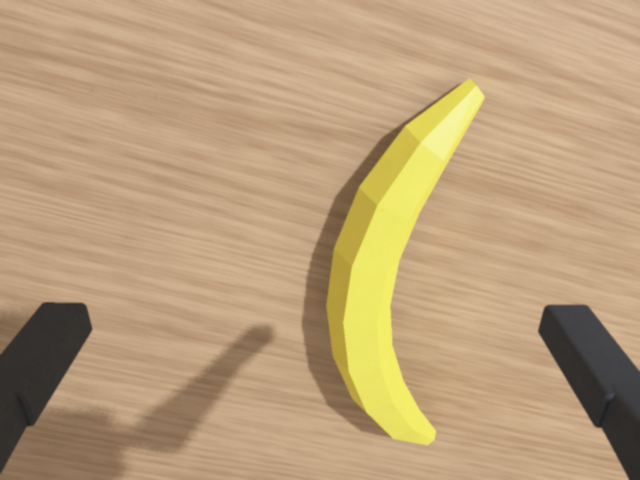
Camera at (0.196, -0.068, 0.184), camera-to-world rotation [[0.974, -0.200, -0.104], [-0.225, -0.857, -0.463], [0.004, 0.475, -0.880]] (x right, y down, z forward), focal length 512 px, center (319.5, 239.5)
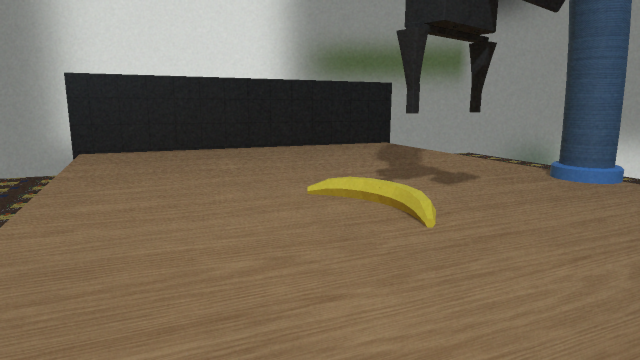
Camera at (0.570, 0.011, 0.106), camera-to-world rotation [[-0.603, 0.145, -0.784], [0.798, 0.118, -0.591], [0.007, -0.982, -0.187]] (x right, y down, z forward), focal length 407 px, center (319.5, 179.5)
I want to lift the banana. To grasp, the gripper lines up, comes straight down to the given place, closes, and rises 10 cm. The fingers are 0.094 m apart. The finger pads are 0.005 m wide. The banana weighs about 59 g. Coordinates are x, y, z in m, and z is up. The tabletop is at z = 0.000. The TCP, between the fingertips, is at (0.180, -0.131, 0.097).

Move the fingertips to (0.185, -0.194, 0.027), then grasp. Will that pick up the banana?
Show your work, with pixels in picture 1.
Open fingertips: (243, 333) and (486, 334)
Their height above the table: 0.027 m
Way in: clear.
Between the pads: nothing. They close 0.004 m short of it.
Answer: No.

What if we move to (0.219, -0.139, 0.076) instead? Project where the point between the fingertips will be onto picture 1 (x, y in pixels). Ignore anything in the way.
(474, 259)

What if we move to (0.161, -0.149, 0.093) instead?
(252, 383)

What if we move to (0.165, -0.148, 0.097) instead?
(265, 386)

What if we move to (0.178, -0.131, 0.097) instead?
(305, 319)

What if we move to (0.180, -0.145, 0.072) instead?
(328, 298)

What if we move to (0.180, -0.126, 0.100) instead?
(310, 305)

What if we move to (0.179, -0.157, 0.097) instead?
(336, 404)
